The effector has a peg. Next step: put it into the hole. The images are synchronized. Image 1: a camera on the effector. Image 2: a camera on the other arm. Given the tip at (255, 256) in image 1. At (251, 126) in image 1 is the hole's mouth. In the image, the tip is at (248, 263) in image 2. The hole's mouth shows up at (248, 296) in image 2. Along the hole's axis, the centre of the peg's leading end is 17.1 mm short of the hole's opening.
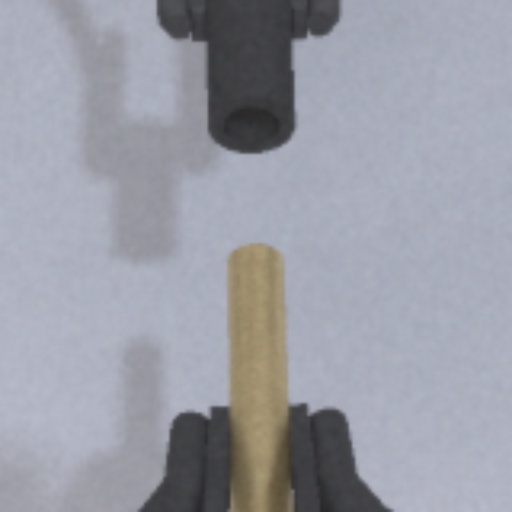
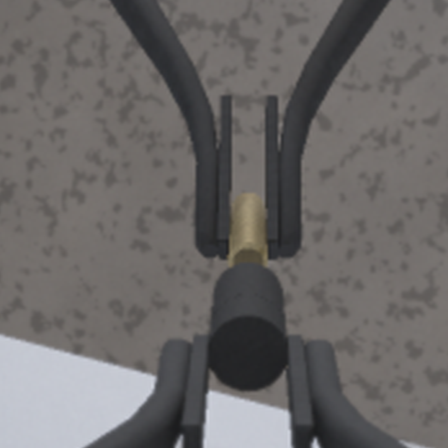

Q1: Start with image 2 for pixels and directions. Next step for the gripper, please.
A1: It's lined up and straight, so push it straight in.
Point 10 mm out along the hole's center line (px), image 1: (253, 200)
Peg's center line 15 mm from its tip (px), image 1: (258, 381)
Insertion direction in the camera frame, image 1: [-0.02, -0.88, 0.48]
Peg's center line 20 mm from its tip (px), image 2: (248, 230)
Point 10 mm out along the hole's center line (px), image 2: (248, 276)
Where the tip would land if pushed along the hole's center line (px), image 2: (247, 295)
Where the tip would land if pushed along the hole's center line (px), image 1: (252, 125)
